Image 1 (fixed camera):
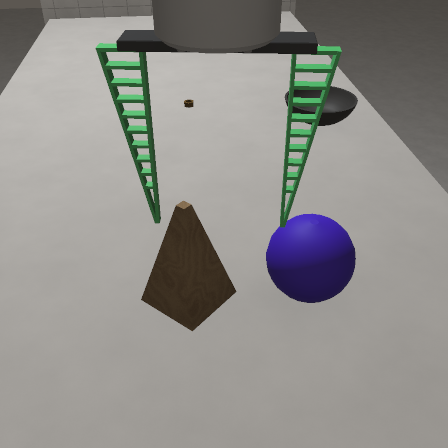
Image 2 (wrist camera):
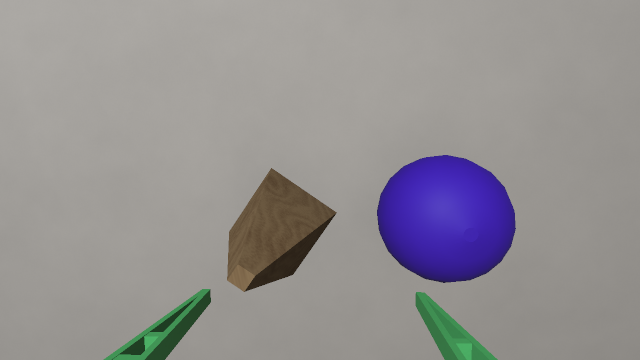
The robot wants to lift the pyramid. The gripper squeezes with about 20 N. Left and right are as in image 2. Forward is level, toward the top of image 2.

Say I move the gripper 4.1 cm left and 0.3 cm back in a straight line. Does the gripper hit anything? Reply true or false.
false
